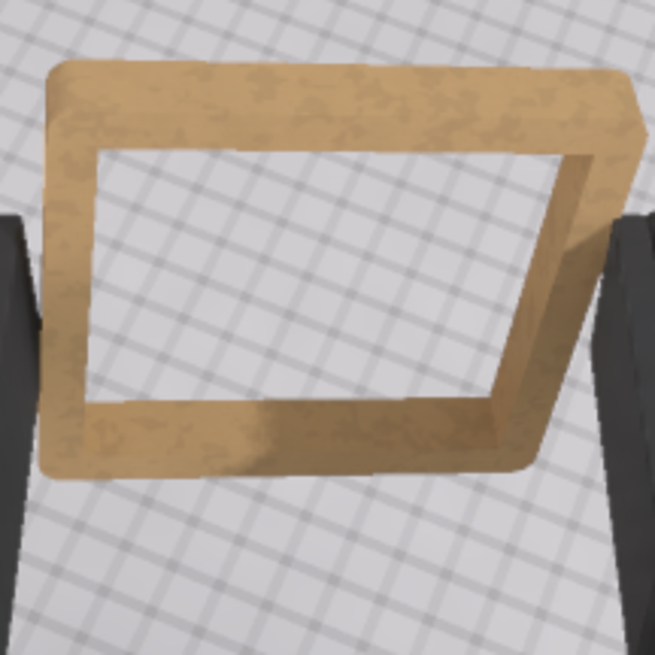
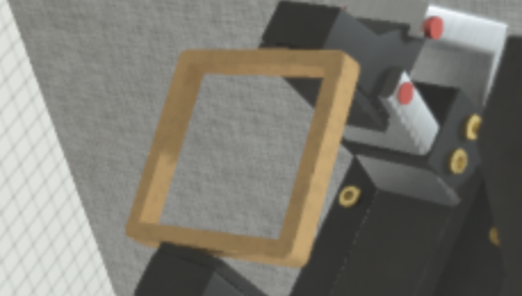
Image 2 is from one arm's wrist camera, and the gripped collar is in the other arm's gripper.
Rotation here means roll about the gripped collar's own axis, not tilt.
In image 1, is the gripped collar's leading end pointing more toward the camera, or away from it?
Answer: Away
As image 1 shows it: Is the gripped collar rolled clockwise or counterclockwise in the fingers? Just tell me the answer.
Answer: Clockwise
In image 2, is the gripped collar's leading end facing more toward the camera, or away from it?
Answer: Toward
